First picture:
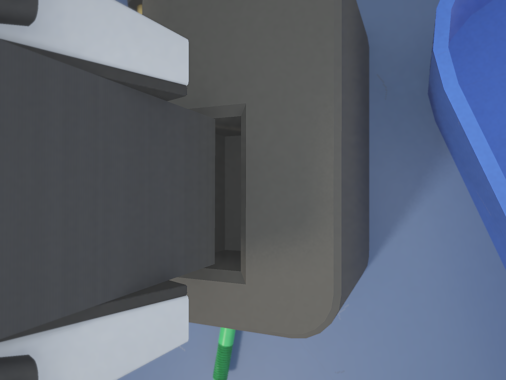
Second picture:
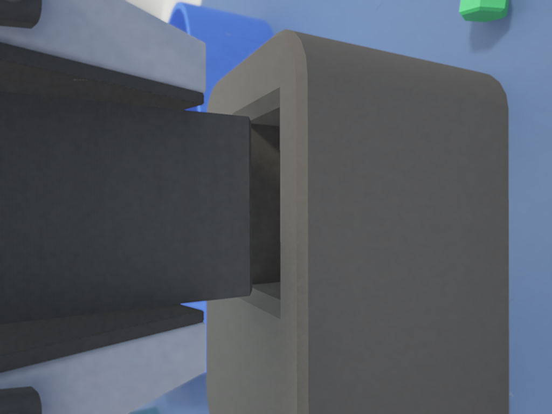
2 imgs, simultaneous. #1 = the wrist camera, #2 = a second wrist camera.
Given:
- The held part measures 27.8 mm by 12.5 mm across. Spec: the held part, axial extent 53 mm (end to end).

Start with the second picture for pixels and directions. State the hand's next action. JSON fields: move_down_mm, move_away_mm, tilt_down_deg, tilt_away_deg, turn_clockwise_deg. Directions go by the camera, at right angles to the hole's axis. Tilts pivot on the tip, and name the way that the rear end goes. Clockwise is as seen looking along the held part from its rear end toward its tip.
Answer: {"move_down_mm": -0.4, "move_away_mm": 0.9, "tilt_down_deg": 0, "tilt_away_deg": 0, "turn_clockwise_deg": 0}

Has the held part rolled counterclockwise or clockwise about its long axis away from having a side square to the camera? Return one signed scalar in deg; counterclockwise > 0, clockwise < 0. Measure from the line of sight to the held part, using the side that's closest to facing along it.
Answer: 0
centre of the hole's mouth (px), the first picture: (201, 193)
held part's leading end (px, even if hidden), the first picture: (189, 191)
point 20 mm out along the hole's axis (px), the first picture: (135, 194)
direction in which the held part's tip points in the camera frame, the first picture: [0.39, 0.01, 0.92]
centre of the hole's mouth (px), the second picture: (253, 203)
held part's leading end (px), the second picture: (238, 206)
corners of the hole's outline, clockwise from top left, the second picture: (235, 121), (274, 102), (274, 303), (236, 286)
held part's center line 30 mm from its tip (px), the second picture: (32, 207)
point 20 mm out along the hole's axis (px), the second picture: (133, 203)
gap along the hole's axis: 0.0032 m
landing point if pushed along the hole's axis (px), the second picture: (255, 206)
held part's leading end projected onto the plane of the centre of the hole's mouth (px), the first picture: (197, 191)
